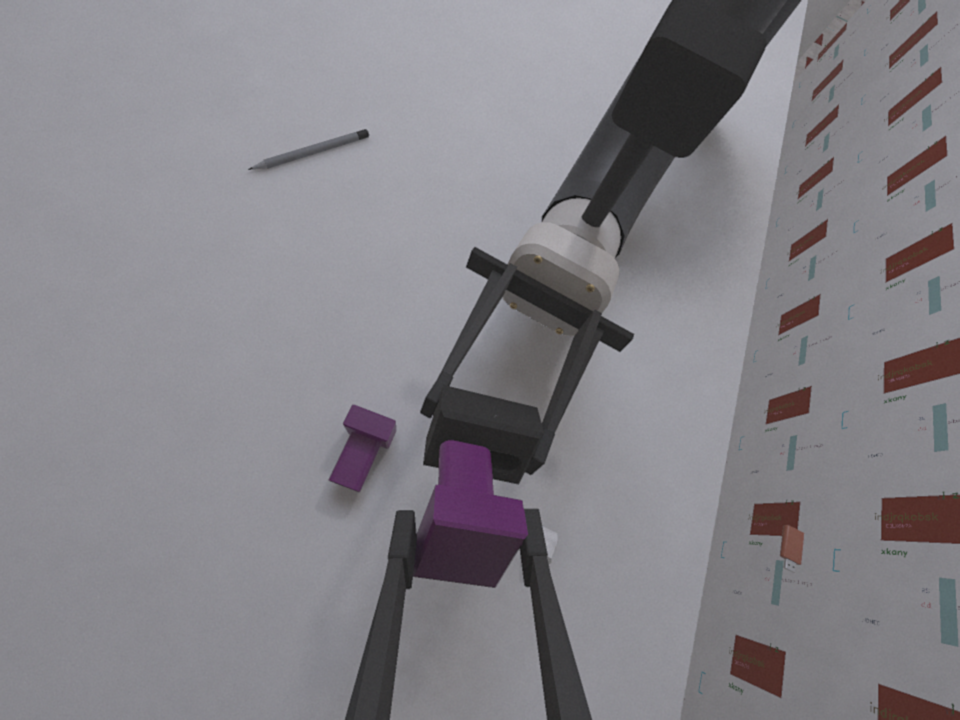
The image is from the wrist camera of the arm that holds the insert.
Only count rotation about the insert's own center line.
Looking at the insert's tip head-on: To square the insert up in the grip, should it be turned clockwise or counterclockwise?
Clockwise

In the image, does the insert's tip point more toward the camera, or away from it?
Away

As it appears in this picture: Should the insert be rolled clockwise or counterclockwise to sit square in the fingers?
Counterclockwise

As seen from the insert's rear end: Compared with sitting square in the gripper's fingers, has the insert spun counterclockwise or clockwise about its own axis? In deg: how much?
17 degrees clockwise
